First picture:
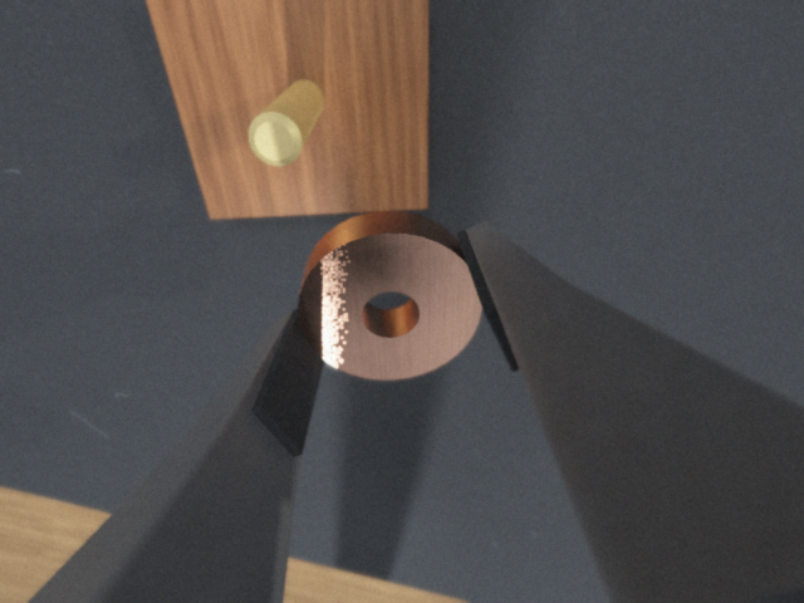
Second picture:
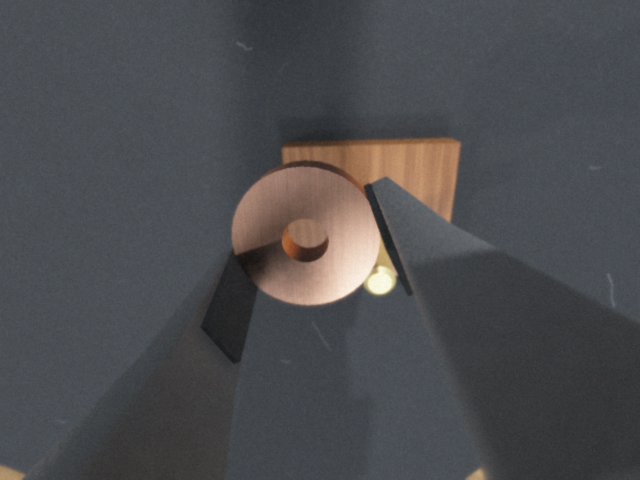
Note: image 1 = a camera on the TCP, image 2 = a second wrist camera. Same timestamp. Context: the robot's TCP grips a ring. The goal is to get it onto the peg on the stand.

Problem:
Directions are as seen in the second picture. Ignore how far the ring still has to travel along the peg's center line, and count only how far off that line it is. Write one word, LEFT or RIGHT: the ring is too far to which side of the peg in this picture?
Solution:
LEFT
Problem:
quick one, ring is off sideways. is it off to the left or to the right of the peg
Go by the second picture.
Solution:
to the left
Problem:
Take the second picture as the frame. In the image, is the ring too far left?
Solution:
Yes
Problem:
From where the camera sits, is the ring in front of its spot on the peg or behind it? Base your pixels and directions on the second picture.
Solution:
in front
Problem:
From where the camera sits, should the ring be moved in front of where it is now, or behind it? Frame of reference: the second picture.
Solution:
behind
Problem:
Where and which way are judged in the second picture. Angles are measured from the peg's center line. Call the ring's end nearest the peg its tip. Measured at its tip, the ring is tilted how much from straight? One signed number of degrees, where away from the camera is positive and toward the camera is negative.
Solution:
+2.3°
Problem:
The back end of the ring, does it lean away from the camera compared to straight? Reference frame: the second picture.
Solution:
No
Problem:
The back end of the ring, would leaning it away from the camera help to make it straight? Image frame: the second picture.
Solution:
Yes
